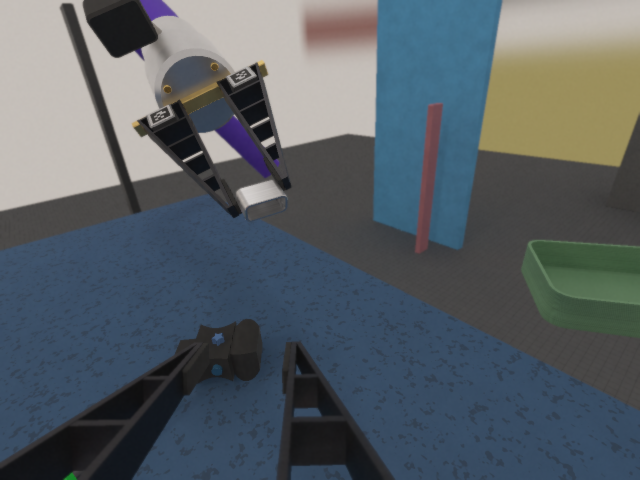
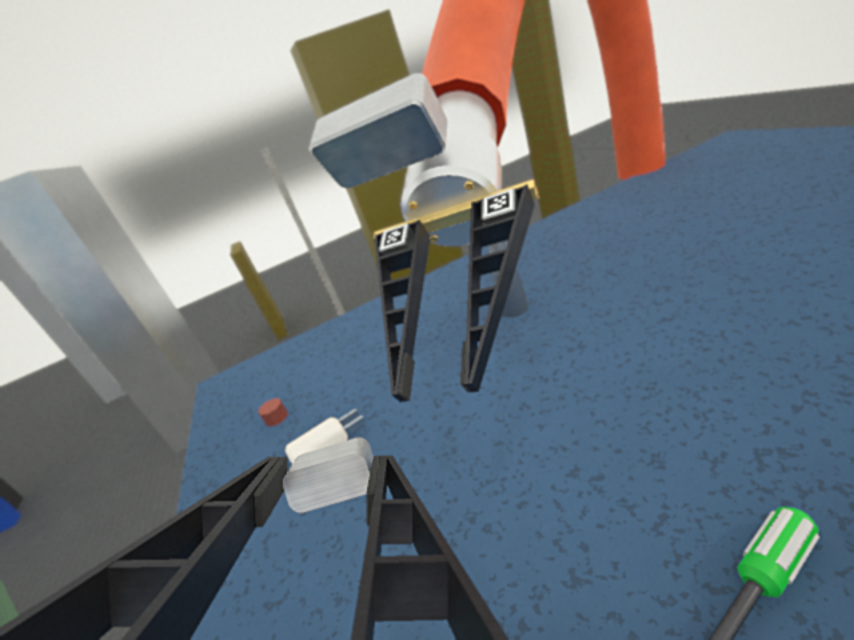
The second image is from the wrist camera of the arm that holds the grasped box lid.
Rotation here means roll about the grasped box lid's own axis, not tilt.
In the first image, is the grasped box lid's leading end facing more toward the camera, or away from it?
toward
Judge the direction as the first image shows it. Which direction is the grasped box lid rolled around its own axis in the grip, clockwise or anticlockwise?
clockwise
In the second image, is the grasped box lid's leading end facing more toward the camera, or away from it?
away
